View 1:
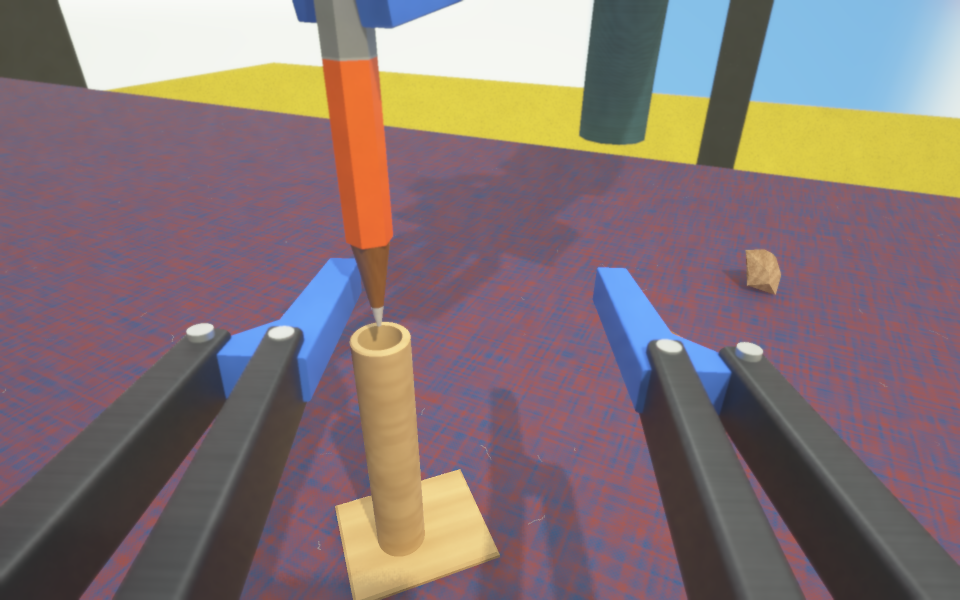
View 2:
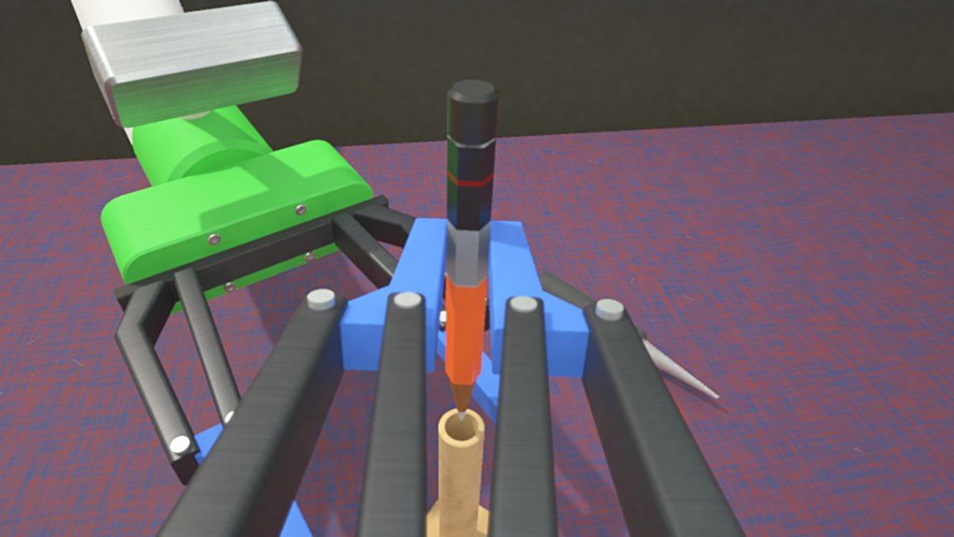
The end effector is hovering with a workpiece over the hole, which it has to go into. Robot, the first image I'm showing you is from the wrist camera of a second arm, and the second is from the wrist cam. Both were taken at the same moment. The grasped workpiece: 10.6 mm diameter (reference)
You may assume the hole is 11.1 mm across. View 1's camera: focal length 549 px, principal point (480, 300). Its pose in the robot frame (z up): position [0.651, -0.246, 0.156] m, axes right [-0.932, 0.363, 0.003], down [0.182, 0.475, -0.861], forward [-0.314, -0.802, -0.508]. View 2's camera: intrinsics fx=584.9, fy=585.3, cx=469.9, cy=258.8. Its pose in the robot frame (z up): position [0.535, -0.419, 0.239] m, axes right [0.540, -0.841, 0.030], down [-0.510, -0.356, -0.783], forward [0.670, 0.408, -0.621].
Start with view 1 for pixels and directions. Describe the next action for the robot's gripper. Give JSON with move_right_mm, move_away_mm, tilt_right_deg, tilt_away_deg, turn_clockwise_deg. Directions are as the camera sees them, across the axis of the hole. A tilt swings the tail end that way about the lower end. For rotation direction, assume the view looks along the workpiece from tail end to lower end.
{"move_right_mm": -0.1, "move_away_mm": 0.0, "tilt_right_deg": 0, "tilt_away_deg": 0, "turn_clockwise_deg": 0}
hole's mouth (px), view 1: (380, 337)
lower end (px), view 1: (379, 325)
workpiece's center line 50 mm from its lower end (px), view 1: (356, 113)
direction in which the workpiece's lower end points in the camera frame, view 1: [0.00, 0.86, 0.51]
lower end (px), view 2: (461, 419)
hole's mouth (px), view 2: (461, 426)
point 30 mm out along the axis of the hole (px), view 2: (463, 364)
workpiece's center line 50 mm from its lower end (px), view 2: (465, 304)
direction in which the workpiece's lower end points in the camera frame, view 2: [-0.03, 0.78, 0.62]
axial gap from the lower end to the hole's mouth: 4 mm
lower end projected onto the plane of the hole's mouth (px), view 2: (461, 426)
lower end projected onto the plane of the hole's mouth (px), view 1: (380, 337)
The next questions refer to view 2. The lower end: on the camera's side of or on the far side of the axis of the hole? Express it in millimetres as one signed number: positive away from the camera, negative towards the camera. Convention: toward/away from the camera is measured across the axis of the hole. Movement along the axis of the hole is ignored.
0
